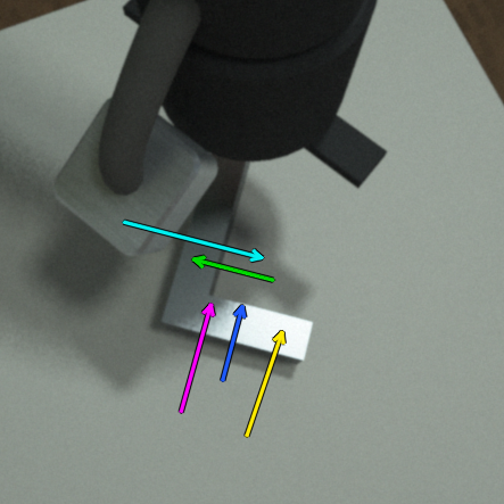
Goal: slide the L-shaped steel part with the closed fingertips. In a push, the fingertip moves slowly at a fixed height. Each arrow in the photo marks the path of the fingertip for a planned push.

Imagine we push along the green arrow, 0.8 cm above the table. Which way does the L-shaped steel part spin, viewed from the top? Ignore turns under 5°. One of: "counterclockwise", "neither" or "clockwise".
neither
